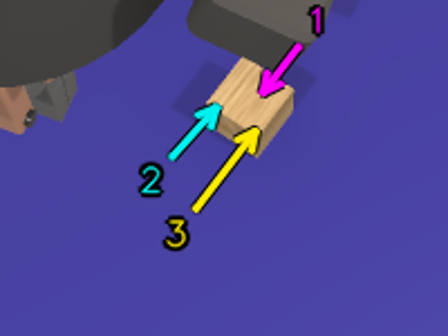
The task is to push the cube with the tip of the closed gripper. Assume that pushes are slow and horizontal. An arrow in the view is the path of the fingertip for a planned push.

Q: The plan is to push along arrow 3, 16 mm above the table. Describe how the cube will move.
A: It slides, and turns counterclockwise by about 20° (seen from above).
